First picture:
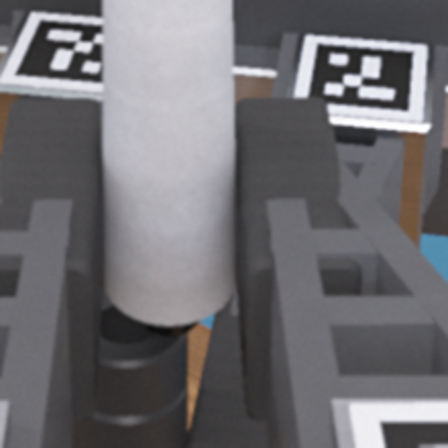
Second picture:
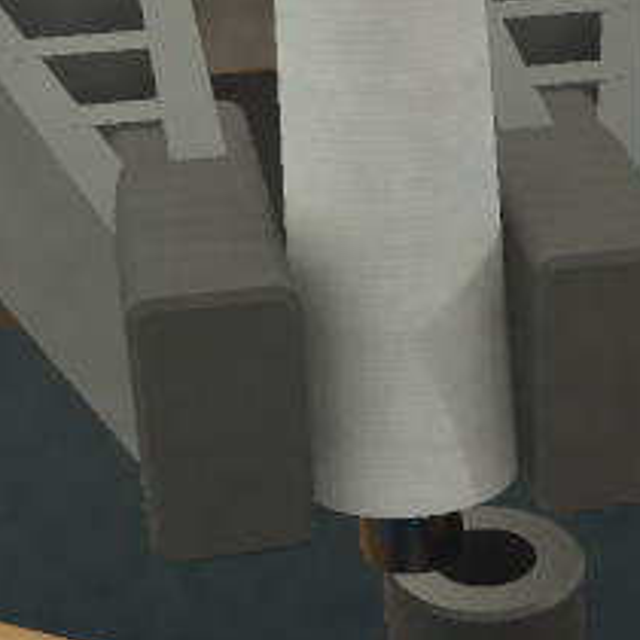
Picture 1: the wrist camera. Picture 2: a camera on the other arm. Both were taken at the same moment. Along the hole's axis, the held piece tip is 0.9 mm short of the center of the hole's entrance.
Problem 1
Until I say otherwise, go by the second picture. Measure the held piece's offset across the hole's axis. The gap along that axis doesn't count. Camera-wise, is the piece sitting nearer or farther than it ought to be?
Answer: nearer
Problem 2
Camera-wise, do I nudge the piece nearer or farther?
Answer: farther
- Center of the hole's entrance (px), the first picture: (126, 323)
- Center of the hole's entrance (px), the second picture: (484, 556)
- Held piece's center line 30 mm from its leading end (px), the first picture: (167, 46)
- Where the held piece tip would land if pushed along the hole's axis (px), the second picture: (413, 566)
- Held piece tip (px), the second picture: (413, 552)
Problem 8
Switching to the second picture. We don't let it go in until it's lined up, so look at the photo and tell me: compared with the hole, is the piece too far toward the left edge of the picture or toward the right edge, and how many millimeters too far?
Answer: Toward the left edge, 4 mm
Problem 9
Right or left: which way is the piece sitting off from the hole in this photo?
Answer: left
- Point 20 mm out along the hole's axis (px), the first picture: (122, 134)
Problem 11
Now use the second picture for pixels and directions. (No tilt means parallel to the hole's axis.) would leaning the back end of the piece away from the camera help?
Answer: no
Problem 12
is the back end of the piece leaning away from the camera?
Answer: yes
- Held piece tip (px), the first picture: (170, 314)
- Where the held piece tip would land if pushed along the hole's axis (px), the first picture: (170, 323)
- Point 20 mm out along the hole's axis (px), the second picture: (477, 231)
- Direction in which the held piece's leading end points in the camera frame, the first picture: [0.01, 0.85, 0.53]
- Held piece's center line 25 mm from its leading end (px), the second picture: (386, 108)
